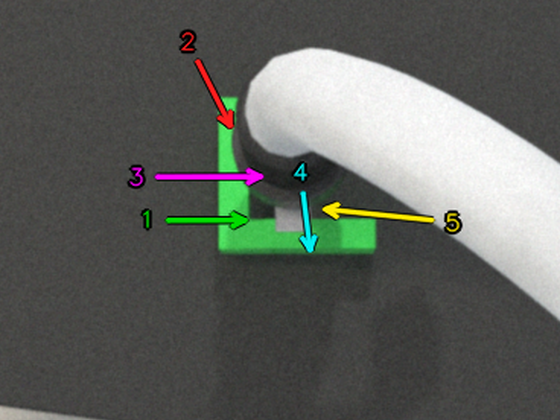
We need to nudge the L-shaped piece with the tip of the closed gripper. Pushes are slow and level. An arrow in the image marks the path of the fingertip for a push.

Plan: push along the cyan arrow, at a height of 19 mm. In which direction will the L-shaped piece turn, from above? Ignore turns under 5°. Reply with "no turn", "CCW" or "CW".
CW
